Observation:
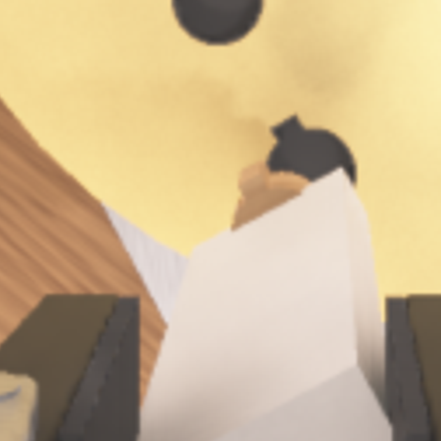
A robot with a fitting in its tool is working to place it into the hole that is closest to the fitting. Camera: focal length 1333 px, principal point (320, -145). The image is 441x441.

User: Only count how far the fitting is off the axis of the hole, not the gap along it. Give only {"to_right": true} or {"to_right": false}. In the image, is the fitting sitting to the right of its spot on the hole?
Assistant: {"to_right": false}
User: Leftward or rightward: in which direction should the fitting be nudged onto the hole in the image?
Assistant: Rightward
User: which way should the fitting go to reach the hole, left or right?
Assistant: right
